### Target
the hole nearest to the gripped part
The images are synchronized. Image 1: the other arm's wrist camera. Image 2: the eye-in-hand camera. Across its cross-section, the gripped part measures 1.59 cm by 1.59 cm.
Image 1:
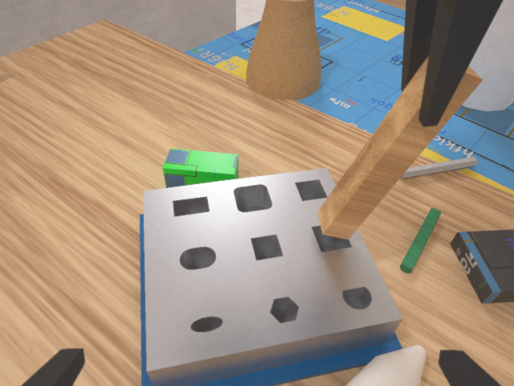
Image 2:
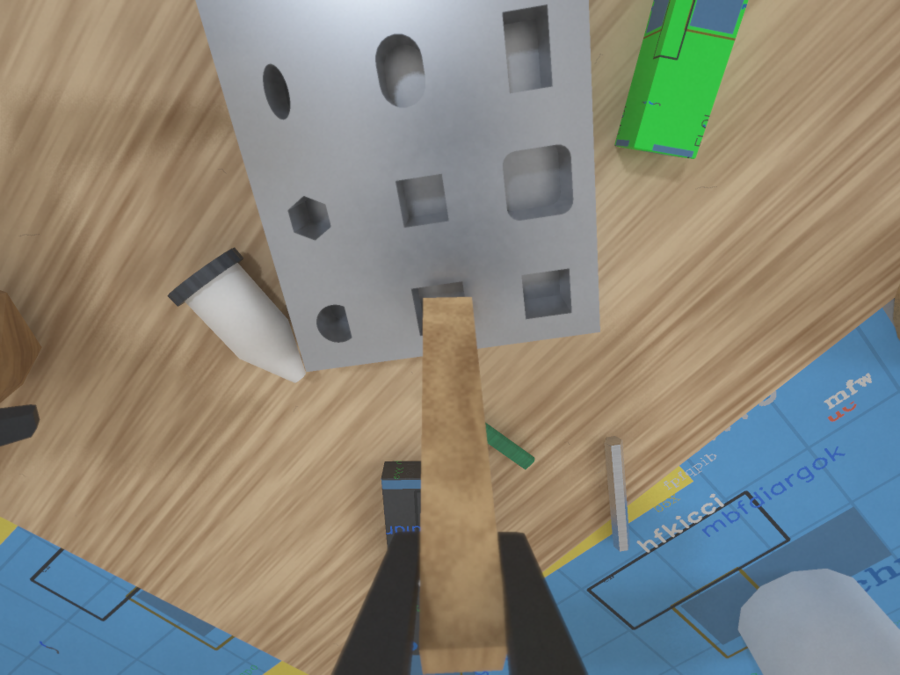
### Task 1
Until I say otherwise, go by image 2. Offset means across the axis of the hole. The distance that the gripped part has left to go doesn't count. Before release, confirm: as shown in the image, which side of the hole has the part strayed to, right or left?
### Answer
Right
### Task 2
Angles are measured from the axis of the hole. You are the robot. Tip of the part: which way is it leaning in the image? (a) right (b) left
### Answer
b
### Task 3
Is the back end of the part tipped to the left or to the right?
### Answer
right
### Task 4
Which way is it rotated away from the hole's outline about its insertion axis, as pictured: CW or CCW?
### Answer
CW
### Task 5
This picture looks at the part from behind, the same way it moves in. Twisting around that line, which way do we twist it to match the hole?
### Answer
Counterclockwise.
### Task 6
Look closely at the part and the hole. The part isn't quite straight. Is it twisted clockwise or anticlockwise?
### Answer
clockwise
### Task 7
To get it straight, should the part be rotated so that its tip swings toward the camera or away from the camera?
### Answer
Away from the camera
